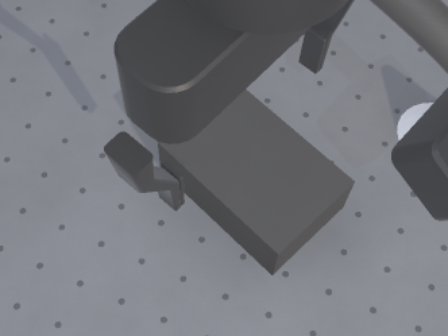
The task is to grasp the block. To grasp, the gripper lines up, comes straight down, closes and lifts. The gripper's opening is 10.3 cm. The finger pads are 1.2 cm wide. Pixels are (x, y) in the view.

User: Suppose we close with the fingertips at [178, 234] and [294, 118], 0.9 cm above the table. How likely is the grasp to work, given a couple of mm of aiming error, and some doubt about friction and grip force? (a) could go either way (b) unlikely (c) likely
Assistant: c
